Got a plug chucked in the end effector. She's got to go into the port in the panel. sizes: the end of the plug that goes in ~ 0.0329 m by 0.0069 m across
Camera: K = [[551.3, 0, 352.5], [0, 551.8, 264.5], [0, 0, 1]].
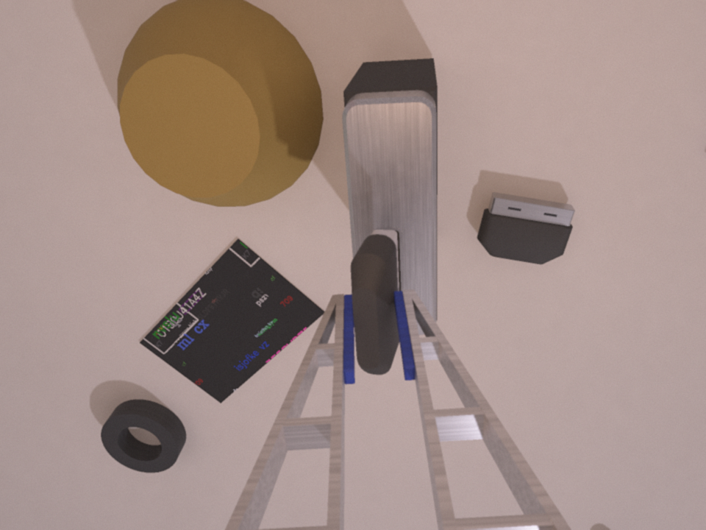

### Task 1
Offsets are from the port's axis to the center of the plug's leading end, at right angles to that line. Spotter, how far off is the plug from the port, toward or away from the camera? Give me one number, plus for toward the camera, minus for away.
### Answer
+4.5 mm
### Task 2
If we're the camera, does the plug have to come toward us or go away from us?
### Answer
away from us
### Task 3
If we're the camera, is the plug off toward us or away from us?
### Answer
toward us
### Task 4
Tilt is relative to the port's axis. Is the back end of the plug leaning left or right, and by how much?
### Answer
Left, 8°
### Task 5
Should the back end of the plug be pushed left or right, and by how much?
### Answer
Right, 8°
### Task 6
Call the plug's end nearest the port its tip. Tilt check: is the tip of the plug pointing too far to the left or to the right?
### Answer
right
